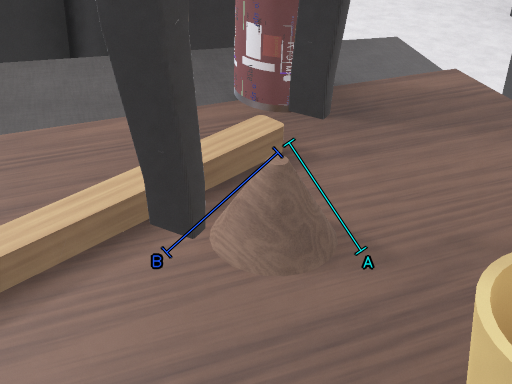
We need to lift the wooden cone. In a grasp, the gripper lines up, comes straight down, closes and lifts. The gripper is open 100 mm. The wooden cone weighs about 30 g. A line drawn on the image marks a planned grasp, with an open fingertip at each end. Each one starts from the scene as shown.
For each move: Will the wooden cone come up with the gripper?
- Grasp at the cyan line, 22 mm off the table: No.
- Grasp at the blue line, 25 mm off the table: No.
